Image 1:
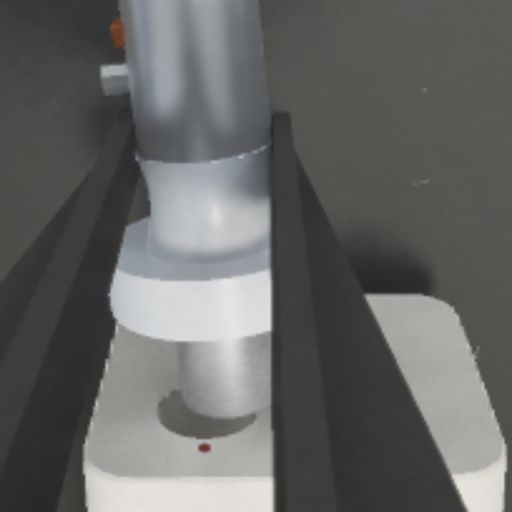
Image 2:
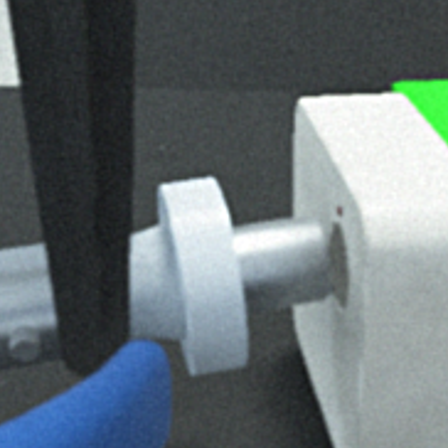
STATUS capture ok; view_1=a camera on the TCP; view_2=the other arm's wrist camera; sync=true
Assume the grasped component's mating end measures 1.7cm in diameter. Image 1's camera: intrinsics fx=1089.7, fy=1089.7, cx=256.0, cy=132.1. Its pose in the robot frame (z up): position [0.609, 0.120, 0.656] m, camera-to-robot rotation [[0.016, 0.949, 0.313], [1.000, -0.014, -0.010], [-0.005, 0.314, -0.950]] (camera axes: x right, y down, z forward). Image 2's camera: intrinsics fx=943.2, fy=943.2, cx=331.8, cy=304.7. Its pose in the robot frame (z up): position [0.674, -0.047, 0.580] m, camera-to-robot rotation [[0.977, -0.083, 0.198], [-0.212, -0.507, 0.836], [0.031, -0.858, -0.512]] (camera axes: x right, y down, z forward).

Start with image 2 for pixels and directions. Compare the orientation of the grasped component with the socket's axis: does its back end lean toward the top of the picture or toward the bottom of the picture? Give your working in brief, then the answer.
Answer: Tip at (319, 257)
50 mm back along its center line: (60, 300)
If it were straight, that would be at (57, 276)
The difference has a component of 24.1 px toward the bottom of the picture
At about 5.39 px/mm, that's 24.1 / 5.39 = 4.5 mm
Its back end leans asin(4.5 / 50) = 5° that way, so its tip points toward the top of the picture
So: Down
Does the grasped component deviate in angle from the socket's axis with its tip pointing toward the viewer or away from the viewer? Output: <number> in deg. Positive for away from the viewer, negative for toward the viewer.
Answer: 2
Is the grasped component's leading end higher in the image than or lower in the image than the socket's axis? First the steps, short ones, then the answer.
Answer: Tip at (319, 257), socket at (338, 265)
Gap along the axis ≈ 2.8 mm
Pushed straight in, it lands at (334, 256)
Its miss has a component of 9.9 px toward the top of the picture
Scale that way ≈ 5.11 px/mm
Offset = 9.9 / 5.11 = 1.9 mm
So: Higher
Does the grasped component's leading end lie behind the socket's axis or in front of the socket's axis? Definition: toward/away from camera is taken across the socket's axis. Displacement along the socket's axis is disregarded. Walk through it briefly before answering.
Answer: Image 2: tip at (319, 257), socket at (338, 265)
Image 1: tip at (232, 393), socket at (207, 409)
Let g be the gap along the axis, d the offset away from image 2's camera, and s the offset downward in image 2
s ≈ -1.9 mm
In image 2 it looks 3.6 mm out along the axis: 0.98 g + 0.21 d = 3.6
In image 1 it looks 4.3 mm across the axis (right is positive): 0.91 d - 0.42 s = 4.3
Solving: g = 2.8 mm, d = 3.8 mm
So: Behind
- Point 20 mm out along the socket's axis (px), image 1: (204, 304)
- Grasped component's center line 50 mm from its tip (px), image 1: (201, 111)
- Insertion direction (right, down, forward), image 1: [0.02, 0.95, 0.31]
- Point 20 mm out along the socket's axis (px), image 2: (235, 273)
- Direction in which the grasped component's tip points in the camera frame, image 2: [0.96, -0.17, 0.23]
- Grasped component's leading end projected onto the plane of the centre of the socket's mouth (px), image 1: (232, 408)
